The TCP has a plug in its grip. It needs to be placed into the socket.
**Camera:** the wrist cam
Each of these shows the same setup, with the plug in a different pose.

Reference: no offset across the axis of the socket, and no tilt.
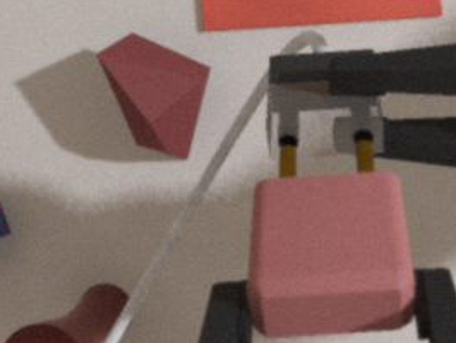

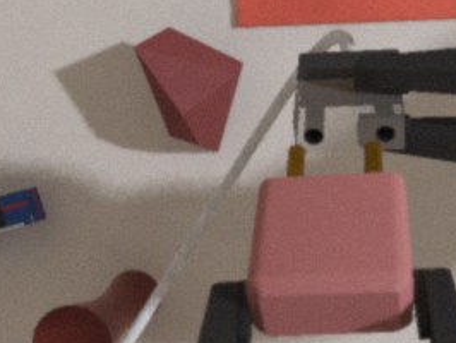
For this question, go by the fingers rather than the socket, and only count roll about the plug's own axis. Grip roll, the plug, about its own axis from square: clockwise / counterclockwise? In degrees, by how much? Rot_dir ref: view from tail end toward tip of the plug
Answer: 1° counterclockwise

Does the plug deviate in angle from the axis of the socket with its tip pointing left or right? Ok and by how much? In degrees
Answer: 0°

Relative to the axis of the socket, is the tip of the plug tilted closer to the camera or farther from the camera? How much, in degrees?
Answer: 0°

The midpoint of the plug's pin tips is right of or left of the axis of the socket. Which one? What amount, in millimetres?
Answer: 3.7 mm left

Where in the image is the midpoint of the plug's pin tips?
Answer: [334, 148]

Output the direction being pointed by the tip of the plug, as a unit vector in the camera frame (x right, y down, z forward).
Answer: [0.01, -0.67, 0.75]
